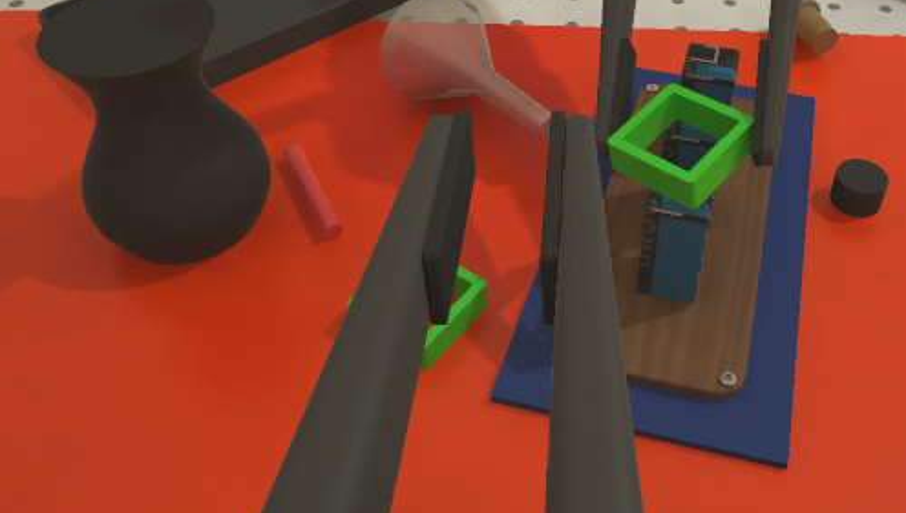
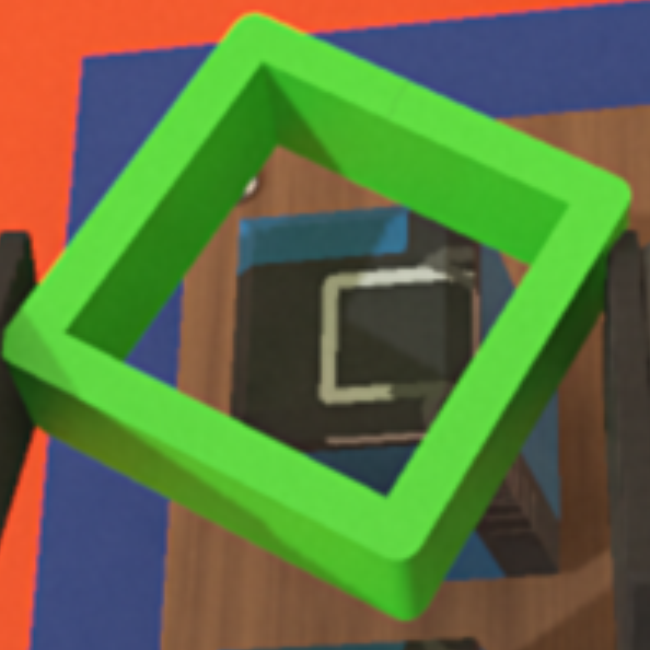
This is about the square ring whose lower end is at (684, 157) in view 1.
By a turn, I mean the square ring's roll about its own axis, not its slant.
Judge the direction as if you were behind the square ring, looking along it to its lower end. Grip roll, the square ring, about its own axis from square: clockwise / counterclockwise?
Clockwise

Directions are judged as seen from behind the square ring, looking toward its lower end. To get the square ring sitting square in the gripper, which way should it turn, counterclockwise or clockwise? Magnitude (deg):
Counterclockwise, 29°
